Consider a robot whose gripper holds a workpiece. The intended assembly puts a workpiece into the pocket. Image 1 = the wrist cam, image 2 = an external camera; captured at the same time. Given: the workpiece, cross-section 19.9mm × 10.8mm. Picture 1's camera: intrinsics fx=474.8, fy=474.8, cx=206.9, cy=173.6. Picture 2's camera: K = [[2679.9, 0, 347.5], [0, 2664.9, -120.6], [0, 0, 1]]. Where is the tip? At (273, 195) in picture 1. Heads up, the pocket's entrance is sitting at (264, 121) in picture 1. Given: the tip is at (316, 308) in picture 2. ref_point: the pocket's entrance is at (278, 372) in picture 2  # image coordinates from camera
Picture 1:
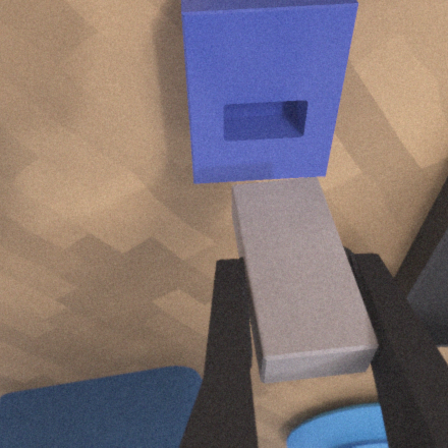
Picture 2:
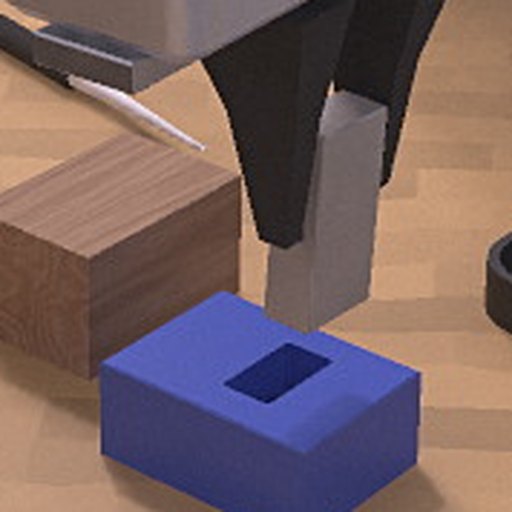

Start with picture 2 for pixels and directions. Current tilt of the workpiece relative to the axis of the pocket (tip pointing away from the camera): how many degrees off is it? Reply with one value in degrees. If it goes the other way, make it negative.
-1.0

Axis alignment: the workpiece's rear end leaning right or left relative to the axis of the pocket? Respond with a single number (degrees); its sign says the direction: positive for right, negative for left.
3.0

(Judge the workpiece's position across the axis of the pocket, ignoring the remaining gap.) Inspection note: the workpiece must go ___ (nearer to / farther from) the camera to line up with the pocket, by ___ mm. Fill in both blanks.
Farther from, 5.1 mm

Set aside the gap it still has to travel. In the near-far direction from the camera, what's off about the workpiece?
It's too near the camera.
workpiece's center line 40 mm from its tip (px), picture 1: (317, 362)
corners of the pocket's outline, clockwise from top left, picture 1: (223, 104), (308, 99), (303, 137), (223, 141)
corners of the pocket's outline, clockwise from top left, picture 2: (221, 384), (287, 341), (334, 361), (268, 405)
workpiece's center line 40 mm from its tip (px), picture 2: (333, 116)
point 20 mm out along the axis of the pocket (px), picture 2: (280, 281)
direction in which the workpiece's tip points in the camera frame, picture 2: [-0.08, 0.94, 0.34]
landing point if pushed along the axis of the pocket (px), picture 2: (313, 387)
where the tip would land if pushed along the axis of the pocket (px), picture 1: (263, 147)

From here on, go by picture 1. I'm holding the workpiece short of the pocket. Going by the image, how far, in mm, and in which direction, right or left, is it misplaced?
1.8 mm, left

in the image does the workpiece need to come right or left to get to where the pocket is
right
